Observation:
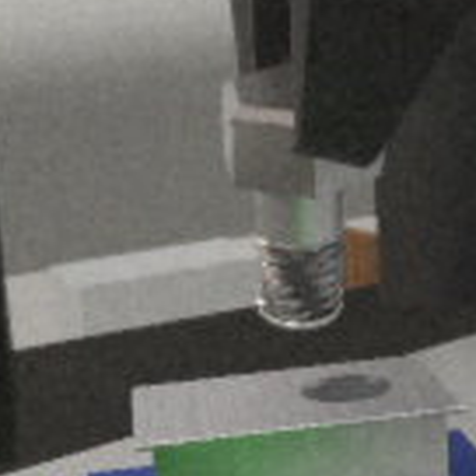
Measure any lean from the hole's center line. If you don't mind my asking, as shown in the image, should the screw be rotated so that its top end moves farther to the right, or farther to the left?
Its top end should move 4° farther to the left.
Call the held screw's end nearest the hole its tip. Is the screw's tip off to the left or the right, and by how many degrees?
The left, 4°
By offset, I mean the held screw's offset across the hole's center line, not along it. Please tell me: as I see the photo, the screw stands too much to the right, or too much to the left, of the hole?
Too much to the left
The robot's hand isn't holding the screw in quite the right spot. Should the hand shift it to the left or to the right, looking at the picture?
It should shift it to the right.
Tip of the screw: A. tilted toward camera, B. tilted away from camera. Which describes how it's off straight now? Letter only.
B
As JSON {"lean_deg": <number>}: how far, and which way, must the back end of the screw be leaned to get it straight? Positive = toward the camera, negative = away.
{"lean_deg": -16}
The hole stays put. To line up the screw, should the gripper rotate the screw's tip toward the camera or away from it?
Rotate the tip 16° toward the camera.
